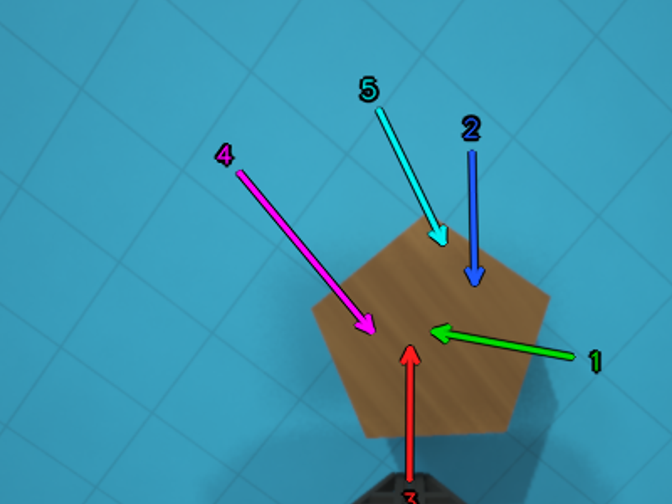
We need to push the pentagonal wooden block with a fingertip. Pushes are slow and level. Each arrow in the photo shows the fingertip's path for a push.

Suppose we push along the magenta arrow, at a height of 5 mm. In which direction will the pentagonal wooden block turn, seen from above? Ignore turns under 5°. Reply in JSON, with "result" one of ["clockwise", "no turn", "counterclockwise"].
{"result": "counterclockwise"}
